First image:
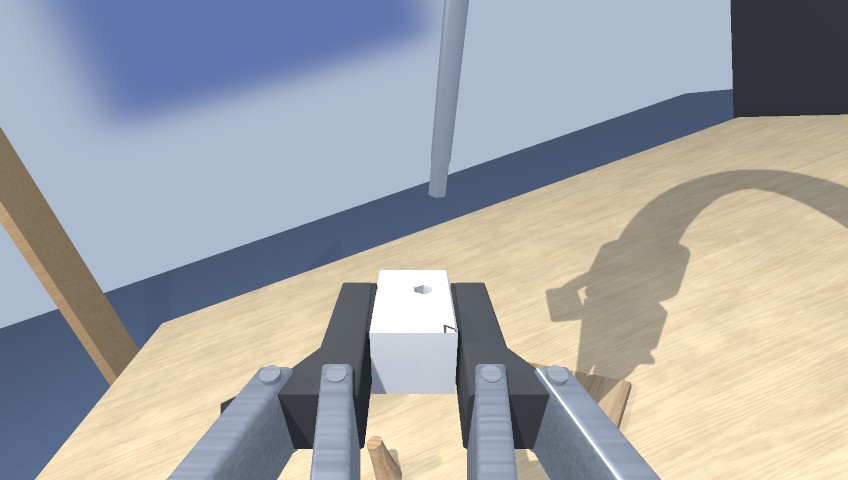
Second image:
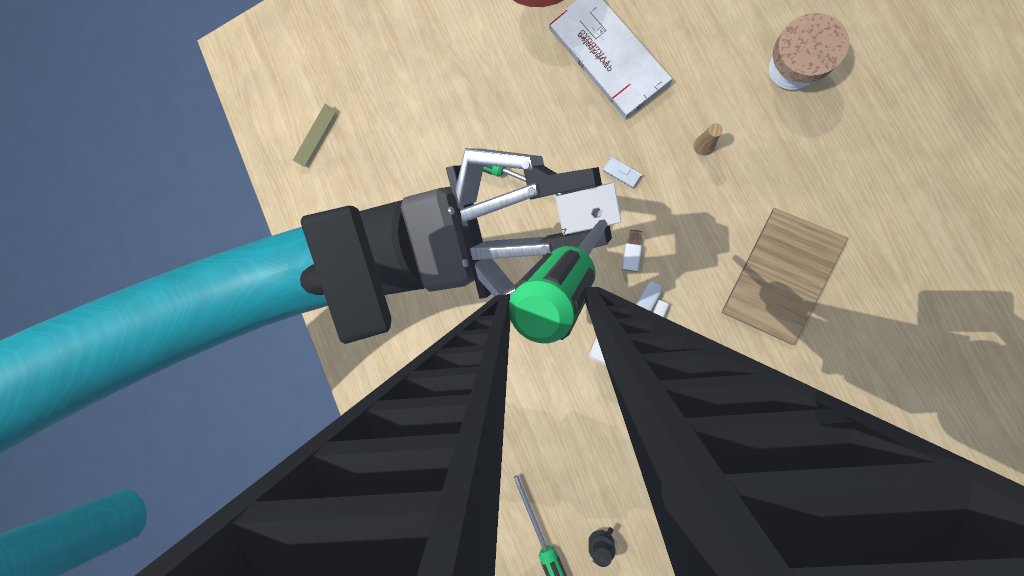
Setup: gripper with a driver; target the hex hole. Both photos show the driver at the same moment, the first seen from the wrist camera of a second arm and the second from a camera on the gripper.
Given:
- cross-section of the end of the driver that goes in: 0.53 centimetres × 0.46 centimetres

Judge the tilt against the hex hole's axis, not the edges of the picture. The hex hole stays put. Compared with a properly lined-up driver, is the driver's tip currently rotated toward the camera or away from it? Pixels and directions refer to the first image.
The tip is rotated 10° away from the camera.
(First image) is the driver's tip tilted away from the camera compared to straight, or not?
yes
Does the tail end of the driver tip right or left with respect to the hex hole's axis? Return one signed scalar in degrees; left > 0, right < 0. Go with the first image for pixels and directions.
-4
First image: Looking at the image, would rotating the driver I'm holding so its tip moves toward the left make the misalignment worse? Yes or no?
Yes
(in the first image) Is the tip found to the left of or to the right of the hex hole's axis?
Right
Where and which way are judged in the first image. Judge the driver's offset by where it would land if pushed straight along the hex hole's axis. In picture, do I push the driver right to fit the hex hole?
No
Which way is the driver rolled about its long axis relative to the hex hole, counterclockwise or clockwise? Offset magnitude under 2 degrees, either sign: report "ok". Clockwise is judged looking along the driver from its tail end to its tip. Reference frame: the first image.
Clockwise
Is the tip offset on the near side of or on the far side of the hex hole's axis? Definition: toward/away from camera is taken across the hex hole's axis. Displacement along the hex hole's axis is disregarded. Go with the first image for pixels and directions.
Far side
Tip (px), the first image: (437, 194)
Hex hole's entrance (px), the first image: (423, 288)
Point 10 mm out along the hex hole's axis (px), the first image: (424, 258)
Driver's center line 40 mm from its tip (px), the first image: (453, 32)
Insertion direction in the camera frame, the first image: [0.00, 0.92, 0.40]
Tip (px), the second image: (602, 224)
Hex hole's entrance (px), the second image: (596, 213)
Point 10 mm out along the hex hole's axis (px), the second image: (597, 214)
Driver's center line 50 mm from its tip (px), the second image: (585, 249)
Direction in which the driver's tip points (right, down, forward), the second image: [0.32, -0.33, 0.89]
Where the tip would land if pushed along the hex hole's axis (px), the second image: (601, 218)
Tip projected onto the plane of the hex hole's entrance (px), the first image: (434, 285)
